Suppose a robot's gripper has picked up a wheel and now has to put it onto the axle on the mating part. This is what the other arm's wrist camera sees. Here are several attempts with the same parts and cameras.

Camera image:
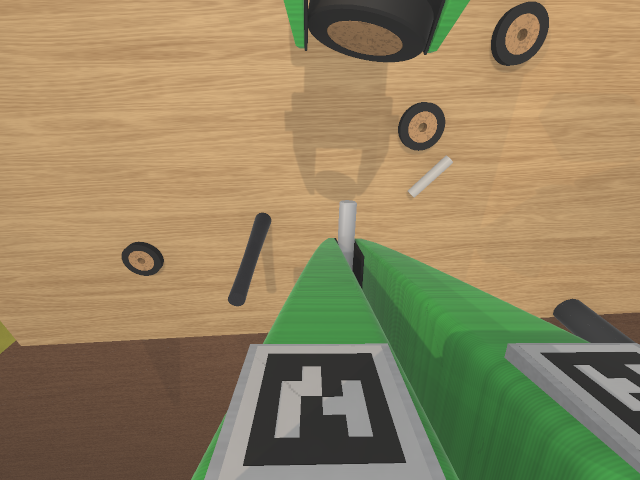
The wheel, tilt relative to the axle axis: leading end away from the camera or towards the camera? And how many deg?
towards, 1.9 degrees
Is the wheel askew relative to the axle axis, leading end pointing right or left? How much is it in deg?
left, 10.7 degrees
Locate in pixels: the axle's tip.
(348, 201)

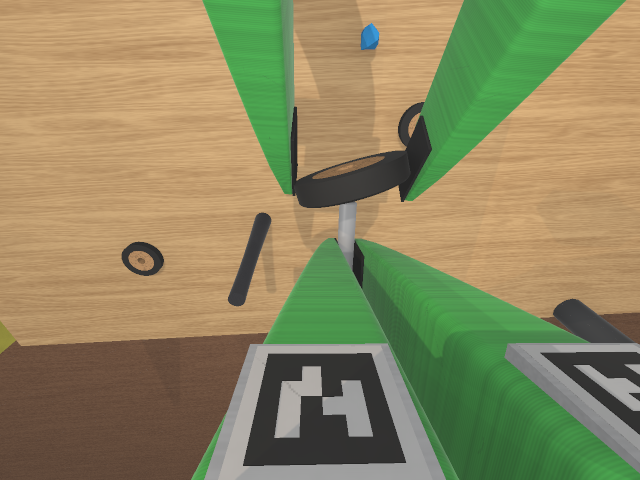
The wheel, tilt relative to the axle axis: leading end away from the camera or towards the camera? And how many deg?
away, 2.8 degrees
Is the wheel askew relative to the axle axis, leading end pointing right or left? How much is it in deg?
right, 17.4 degrees
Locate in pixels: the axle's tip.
(348, 201)

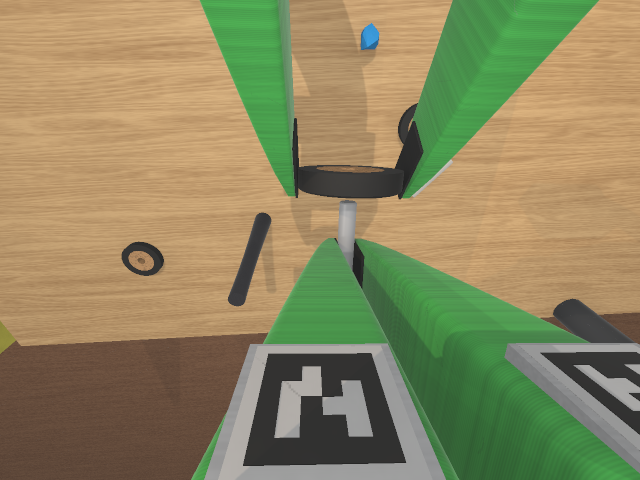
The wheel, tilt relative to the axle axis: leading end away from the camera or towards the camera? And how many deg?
0.0 degrees
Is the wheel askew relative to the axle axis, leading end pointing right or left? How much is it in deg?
0.0 degrees
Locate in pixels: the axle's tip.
(348, 201)
